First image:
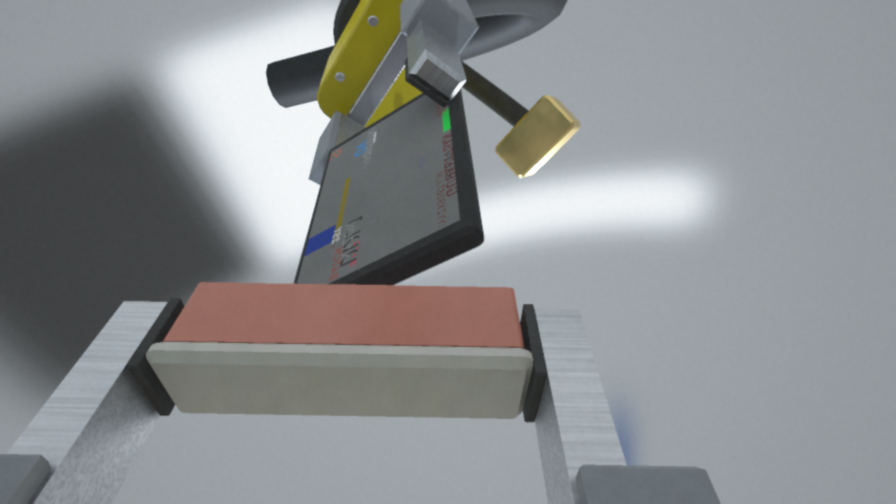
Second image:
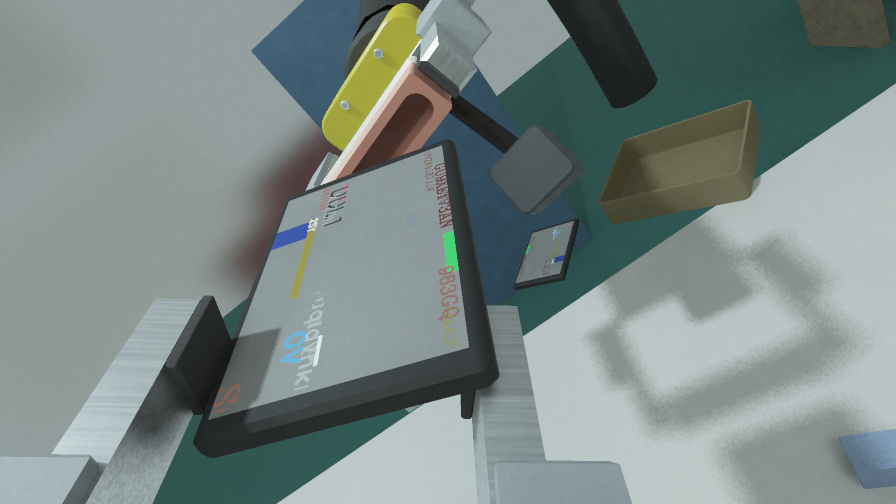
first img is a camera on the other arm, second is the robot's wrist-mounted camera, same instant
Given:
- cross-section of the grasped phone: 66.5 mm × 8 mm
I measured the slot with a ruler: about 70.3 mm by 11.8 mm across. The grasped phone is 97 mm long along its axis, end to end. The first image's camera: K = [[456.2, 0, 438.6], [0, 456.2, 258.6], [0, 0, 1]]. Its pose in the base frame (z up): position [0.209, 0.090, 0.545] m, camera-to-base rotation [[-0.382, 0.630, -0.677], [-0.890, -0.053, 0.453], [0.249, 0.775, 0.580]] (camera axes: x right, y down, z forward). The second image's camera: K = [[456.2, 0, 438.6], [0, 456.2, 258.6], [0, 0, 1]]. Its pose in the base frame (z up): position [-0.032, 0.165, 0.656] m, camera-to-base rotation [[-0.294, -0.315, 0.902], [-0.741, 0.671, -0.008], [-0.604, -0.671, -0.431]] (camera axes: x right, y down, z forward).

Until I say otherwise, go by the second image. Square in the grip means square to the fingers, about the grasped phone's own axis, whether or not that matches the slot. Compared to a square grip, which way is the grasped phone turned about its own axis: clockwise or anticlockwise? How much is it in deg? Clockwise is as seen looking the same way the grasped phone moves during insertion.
22° anticlockwise
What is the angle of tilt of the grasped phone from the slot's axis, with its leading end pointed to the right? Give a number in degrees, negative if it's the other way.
-3
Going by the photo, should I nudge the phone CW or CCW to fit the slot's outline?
Nudge it 32° CCW.
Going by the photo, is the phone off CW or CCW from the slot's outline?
It's off 32° CW.
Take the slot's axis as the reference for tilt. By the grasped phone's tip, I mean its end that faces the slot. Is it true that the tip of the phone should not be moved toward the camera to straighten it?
Yes
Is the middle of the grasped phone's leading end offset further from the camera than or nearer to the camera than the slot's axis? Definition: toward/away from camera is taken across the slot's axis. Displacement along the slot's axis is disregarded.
nearer
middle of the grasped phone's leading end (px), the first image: (377, 284)
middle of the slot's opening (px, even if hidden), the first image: (359, 311)
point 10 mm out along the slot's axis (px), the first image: (365, 285)
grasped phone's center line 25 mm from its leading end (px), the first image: (382, 227)
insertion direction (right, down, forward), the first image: [-0.01, 0.64, -0.77]
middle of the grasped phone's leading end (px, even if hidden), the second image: (368, 176)
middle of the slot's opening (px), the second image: (371, 171)
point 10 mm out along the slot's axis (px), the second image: (369, 182)
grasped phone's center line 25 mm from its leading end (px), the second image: (363, 215)
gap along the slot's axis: 12.2 mm
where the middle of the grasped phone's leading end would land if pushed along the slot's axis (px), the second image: (372, 163)
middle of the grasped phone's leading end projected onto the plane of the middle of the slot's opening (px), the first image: (371, 316)
